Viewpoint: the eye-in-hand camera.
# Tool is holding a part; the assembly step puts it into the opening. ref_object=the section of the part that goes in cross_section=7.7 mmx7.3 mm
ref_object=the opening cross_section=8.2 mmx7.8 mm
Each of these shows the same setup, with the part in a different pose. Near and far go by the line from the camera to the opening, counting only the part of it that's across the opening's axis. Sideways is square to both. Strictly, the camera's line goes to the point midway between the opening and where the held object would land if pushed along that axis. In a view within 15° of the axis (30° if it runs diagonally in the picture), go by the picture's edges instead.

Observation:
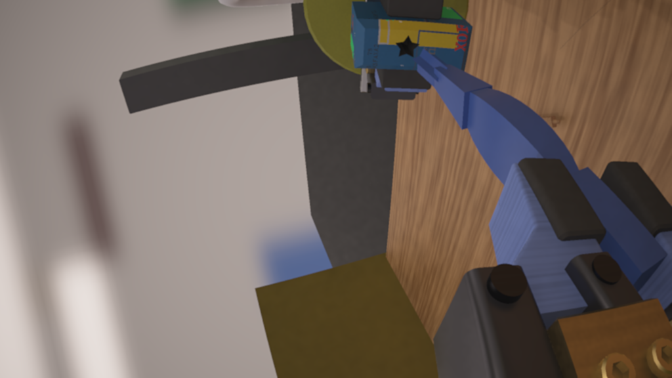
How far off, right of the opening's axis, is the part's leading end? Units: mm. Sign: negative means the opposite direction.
2.6
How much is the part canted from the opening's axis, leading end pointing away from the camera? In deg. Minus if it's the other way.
-8
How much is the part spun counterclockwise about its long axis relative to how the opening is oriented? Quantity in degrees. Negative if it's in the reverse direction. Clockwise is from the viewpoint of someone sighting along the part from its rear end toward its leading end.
9
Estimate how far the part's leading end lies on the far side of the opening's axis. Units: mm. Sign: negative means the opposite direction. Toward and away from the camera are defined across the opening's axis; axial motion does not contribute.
1.8
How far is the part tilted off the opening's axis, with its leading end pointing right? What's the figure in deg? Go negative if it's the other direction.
-12
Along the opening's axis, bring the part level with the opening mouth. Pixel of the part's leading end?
(416, 48)
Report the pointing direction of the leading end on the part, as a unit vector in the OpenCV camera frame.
[-0.27, -0.64, 0.72]

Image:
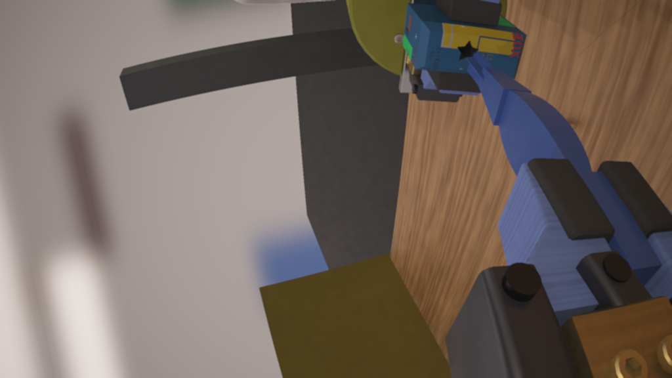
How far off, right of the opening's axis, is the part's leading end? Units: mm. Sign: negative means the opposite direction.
0.0
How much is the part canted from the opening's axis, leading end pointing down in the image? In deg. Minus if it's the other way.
0
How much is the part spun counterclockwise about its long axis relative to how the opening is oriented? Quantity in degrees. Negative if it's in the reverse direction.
0
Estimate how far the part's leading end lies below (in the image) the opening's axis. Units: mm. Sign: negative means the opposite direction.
0.1
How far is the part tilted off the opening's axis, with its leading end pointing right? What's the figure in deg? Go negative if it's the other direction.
0
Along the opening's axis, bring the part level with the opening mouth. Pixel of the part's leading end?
(467, 52)
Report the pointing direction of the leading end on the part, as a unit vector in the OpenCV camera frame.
[-0.02, -0.67, 0.75]

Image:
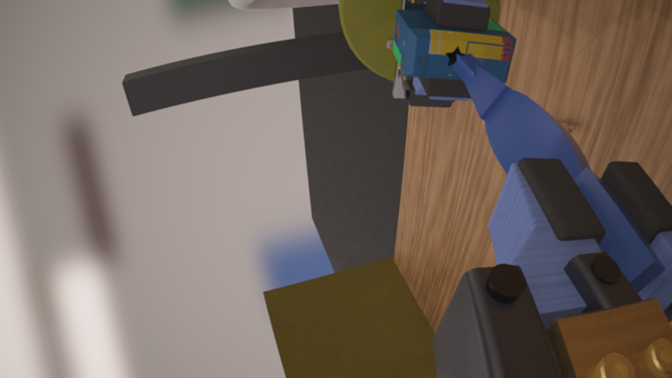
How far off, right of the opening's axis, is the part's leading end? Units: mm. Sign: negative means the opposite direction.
-0.2
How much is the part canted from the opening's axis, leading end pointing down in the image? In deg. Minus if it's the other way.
0
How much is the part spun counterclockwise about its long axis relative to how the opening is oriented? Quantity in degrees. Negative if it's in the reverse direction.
-29
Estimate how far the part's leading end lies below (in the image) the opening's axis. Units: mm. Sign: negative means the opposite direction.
-1.3
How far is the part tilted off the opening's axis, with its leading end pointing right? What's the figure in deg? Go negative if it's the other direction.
-4
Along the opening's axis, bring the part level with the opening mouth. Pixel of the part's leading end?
(455, 53)
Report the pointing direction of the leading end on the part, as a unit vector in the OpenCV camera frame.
[-0.08, -0.66, 0.75]

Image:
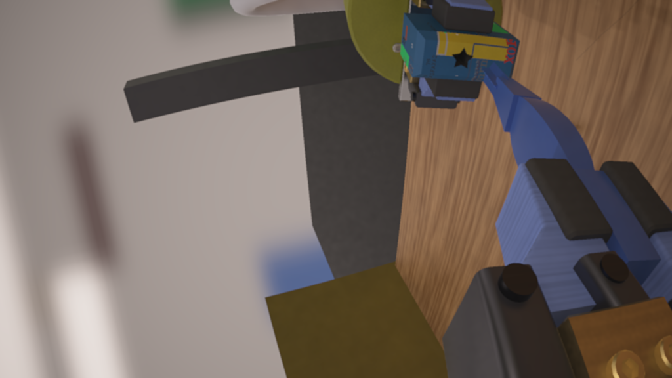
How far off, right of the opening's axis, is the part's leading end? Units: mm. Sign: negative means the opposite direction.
6.6
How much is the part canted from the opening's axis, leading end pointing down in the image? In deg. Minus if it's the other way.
1
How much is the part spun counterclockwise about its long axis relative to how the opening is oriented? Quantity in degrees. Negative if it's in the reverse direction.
0
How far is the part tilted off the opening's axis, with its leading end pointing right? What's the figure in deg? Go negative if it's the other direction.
5
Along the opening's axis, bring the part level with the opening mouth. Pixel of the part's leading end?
(479, 59)
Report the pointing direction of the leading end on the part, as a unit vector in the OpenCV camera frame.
[0.06, -0.62, 0.78]

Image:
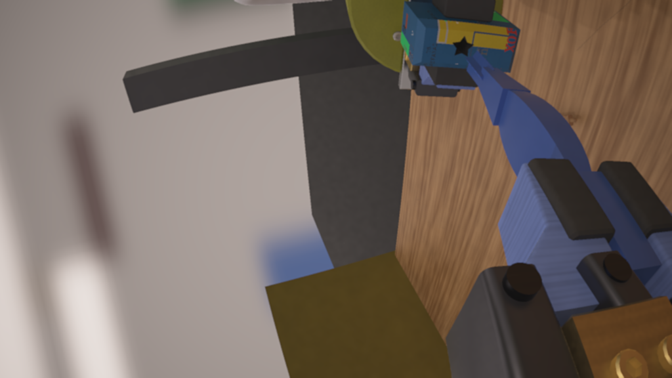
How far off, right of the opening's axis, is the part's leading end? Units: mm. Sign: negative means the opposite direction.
0.0
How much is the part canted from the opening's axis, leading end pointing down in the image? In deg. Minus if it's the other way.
0
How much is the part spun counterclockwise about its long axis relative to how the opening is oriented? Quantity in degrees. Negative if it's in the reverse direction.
0
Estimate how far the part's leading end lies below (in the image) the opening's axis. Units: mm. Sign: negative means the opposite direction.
0.0
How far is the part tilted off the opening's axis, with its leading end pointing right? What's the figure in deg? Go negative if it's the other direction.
0
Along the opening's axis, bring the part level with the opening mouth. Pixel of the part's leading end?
(462, 47)
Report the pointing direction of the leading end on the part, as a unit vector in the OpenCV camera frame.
[-0.03, -0.67, 0.75]

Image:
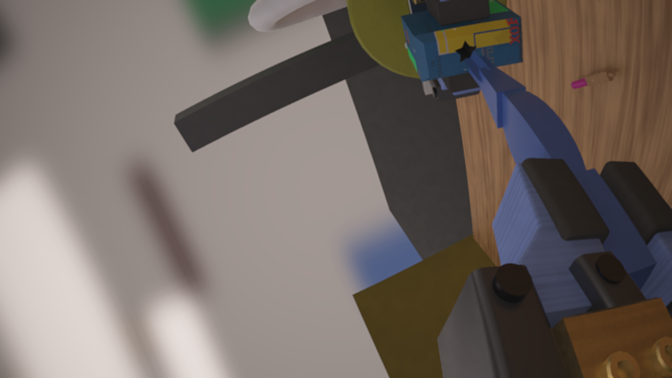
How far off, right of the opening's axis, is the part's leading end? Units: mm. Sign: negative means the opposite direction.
0.0
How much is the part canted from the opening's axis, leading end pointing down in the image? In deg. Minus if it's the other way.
0
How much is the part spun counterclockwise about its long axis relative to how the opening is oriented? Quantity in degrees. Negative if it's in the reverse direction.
0
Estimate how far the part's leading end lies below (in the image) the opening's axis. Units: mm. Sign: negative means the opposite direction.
-0.1
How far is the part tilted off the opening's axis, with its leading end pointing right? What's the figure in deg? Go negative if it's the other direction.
0
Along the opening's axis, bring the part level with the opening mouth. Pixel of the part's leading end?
(466, 51)
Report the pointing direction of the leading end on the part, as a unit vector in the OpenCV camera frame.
[-0.03, -0.67, 0.74]

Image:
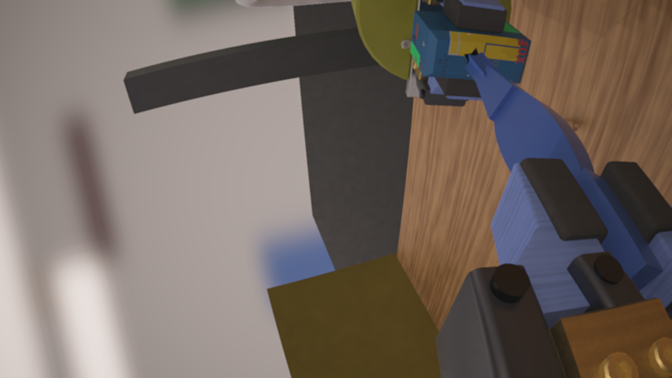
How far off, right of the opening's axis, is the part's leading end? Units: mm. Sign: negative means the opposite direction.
-3.4
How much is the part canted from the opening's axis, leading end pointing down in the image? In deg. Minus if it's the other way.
0
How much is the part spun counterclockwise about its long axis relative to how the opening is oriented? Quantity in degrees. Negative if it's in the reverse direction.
-22
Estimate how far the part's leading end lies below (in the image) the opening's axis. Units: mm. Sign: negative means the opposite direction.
-2.8
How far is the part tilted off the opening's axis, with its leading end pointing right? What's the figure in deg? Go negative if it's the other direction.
0
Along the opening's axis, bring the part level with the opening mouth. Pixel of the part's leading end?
(466, 50)
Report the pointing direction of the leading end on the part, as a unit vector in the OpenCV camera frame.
[-0.02, -0.67, 0.75]

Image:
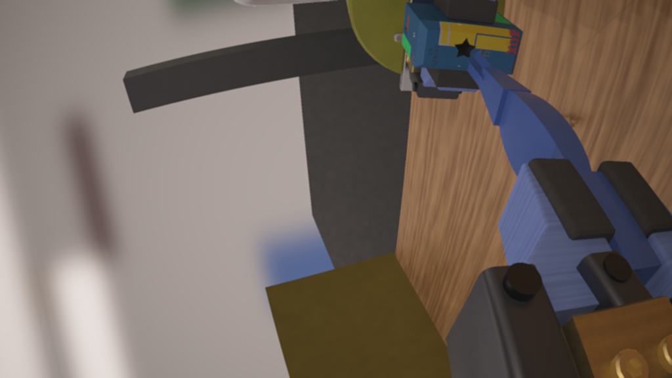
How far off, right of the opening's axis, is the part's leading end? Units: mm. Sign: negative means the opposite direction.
0.0
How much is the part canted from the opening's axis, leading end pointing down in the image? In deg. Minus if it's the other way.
0
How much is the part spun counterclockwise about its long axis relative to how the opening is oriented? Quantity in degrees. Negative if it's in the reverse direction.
0
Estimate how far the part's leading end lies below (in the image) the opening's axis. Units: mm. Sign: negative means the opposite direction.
0.0
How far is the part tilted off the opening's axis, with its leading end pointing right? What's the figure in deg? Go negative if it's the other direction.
0
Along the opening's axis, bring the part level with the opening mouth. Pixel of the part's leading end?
(464, 49)
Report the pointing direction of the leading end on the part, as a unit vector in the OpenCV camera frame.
[-0.02, -0.67, 0.75]
